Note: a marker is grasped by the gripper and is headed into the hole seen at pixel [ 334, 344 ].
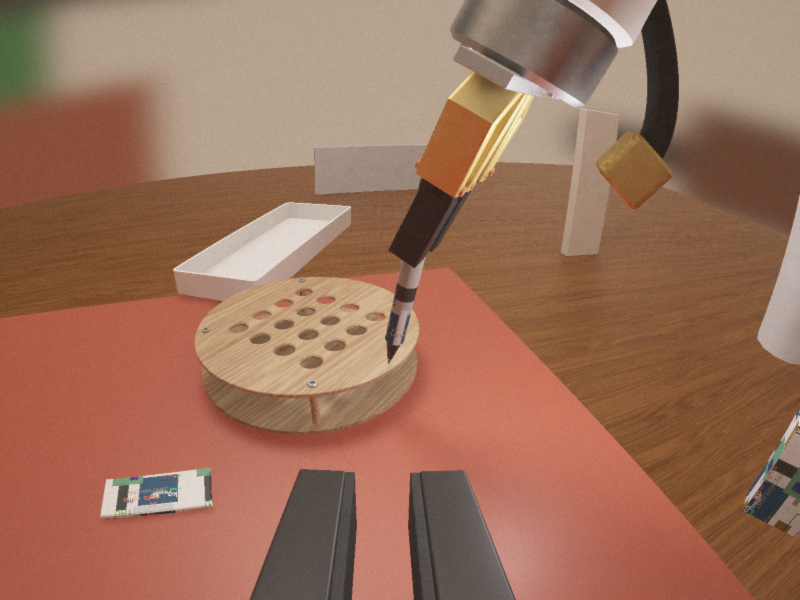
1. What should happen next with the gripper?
Swing the marker's back end 9° to the left and 5° further from the camera, pivoting on its bottom. Shift the marker 33 mm to the left and 24 mm further from the camera. Then push it straight in.
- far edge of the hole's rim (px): (335, 338)
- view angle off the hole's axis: 57°
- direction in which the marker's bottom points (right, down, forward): [-0.20, 0.84, 0.51]
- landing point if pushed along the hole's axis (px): (388, 365)
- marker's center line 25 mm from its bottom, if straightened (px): (389, 326)
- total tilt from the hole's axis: 11°
